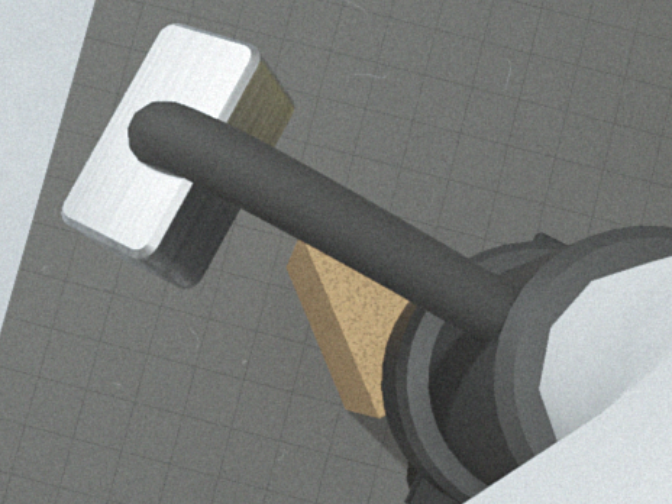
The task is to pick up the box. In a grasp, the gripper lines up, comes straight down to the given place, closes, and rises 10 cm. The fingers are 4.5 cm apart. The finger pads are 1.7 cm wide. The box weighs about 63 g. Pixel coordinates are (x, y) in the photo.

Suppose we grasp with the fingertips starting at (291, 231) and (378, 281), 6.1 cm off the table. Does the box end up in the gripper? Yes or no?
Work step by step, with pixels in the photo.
Way in: a finger hits the box at (384, 289).
Answer: No
